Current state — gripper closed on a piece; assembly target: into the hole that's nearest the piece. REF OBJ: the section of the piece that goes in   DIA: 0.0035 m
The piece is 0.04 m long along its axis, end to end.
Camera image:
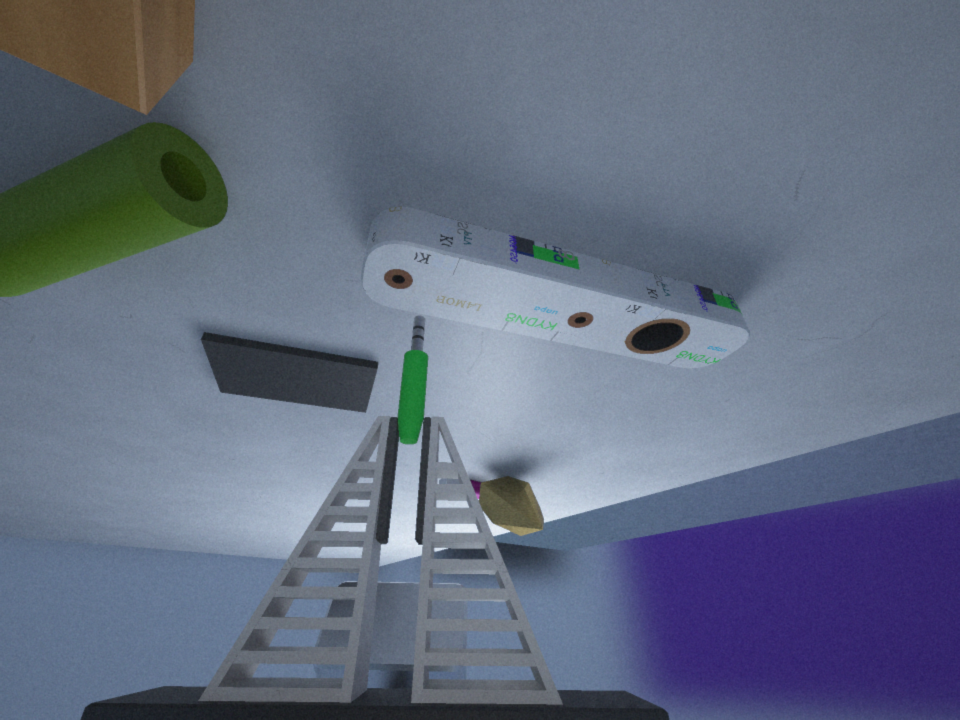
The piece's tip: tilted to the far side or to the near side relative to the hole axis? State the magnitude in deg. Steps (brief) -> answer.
If it were straight, the piece would be seen about 52° from end-on
It's seen about 53° from end-on
Its rear end leans 53 - 52 = 1° to the far side, so its tip points to the near side
=> 1° to the near side

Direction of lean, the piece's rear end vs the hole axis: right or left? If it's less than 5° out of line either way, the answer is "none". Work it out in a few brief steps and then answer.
Tip at [419, 317]
30 mm back along its center line: [411, 406]
If it were straight, that would be at [411, 405]
The difference has a component of 0.6 px right
At about 3.75 px/mm, that's 0.6 / 3.75 = 0.2 mm
Its rear end leans asin(0.2 / 30) = 0° that way
=> none

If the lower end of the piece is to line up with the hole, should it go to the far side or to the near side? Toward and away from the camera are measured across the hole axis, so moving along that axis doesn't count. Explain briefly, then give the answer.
Tip at [419, 317], hole at [398, 279]
Gap along the axis ≈ 12.4 mm
Pushed straight in, it lands at [422, 287]
Its miss has a component of 5.1 px to the far side
Scale that way ≈ 2.13 px/mm
Offset = 5.1 / 2.13 = 2.4 mm
=> near side

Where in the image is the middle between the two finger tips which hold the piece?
[411, 420]

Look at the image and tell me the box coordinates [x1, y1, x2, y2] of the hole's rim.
[391, 274, 404, 283]

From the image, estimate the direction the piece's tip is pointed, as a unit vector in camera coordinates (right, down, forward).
[0.01, -0.84, 0.54]

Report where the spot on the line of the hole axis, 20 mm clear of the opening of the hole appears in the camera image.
[391, 329]
